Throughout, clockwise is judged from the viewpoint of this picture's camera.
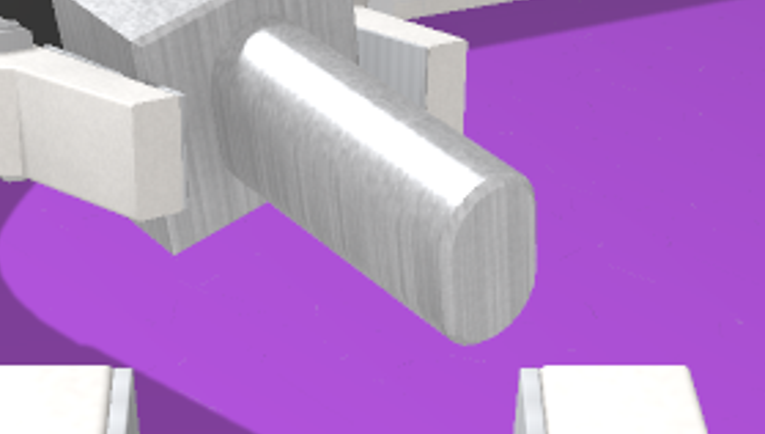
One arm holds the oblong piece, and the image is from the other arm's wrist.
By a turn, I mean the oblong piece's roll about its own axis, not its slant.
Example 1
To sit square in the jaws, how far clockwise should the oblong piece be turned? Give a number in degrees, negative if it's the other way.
17.8
